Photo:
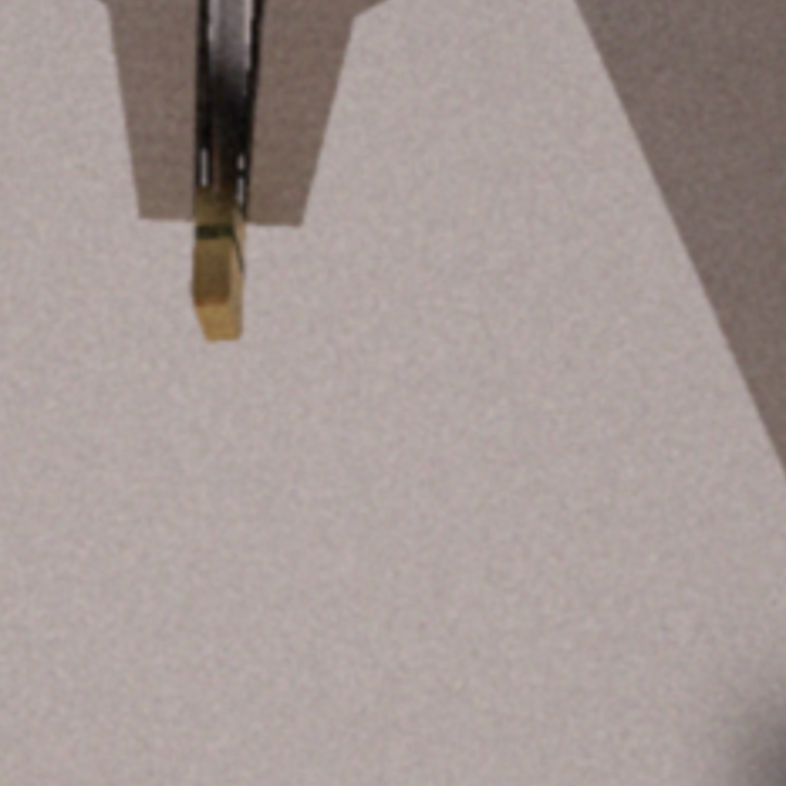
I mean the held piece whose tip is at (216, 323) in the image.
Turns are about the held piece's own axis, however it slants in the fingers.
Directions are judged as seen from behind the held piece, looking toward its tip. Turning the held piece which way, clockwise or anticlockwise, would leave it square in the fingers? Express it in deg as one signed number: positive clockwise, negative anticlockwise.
-10.7

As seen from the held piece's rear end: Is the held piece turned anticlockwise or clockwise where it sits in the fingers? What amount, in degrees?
10.7 degrees clockwise
